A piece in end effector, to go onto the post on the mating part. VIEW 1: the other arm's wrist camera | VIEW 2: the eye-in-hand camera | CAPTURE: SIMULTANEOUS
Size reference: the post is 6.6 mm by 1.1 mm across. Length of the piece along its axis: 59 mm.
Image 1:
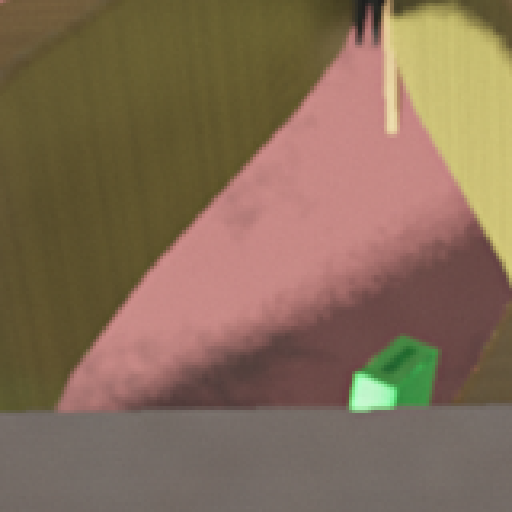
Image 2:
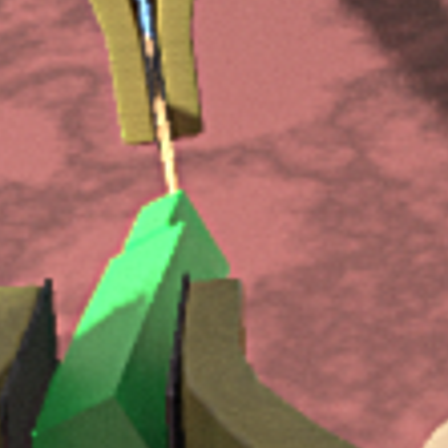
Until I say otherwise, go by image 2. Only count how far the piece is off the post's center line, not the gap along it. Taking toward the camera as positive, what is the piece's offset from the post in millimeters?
4.7 mm
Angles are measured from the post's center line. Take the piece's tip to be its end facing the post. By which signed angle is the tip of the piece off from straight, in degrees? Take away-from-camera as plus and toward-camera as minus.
+8°
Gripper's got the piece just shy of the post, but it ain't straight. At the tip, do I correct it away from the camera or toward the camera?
Toward
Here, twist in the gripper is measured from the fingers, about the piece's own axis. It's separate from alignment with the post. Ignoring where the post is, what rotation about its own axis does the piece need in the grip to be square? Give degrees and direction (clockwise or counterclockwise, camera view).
28° clockwise
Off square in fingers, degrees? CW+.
-28°
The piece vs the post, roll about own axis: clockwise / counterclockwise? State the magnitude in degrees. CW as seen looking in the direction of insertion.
counterclockwise, 24 degrees
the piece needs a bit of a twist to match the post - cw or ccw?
cw
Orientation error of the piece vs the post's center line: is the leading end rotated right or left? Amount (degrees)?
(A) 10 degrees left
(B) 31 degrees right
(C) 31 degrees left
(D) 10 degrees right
D
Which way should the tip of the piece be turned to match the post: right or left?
Left
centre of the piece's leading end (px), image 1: [399, 360]
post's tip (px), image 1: [394, 120]
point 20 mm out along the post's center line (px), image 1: [399, 270]
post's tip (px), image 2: [173, 180]
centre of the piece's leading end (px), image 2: [187, 238]
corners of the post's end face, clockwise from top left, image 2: [165, 157], [173, 156], [180, 202], [172, 203]
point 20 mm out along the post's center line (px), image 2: [185, 243]
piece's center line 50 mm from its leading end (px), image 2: [116, 423]
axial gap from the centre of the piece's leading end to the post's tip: 29.2 mm
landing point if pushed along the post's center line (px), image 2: [168, 146]
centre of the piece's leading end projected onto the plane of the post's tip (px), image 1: [391, 140]
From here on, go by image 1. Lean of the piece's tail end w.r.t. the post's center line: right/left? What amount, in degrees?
left, 12 degrees
